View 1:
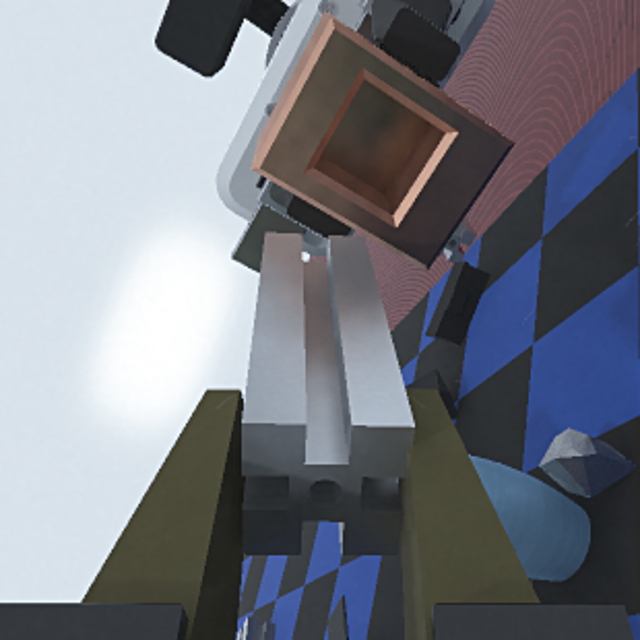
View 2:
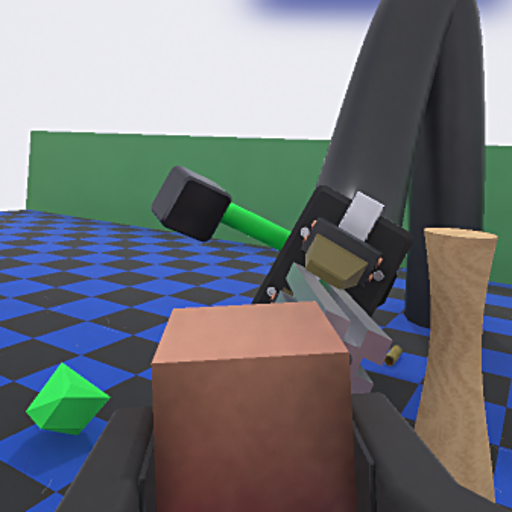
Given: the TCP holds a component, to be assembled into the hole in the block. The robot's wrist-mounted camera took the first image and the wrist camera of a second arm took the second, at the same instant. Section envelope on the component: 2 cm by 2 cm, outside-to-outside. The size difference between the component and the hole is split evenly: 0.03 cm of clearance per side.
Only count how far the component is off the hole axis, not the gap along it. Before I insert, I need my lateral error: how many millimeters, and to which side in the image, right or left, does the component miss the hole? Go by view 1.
19.5 mm, left
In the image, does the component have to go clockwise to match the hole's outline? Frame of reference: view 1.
Yes.
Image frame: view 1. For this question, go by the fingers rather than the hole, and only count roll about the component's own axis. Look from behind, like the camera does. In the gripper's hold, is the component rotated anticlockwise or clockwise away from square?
It's rotated clockwise by 4 degrees.
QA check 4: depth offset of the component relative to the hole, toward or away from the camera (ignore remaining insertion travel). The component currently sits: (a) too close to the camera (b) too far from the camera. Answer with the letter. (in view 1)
b
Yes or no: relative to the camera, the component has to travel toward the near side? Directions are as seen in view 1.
Yes
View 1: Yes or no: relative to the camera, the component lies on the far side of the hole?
Yes
